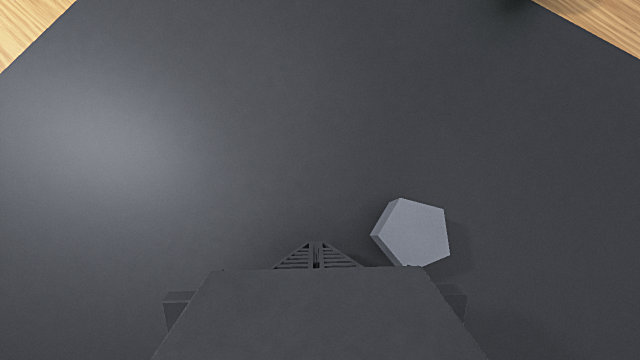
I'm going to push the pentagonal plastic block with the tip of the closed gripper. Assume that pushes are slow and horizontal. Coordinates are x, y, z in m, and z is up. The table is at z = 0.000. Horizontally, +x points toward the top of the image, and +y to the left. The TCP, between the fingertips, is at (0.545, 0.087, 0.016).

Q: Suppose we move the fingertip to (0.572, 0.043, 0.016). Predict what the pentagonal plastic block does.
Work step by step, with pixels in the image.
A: The push goes from (315, 254) to (393, 204).
In the image, it goes mostly right.
The center of mass is at (408, 233).
The push's line passes above the center of mass.
Pushing right, above the center of mass, turns it clockwise.
Answer: It slides, and turns clockwise by about 35° (seen from above).

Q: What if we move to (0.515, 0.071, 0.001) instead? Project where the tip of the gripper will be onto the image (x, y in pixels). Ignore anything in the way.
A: (342, 305)

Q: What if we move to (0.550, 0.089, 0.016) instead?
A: (311, 244)

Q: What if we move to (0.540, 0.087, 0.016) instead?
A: (315, 263)
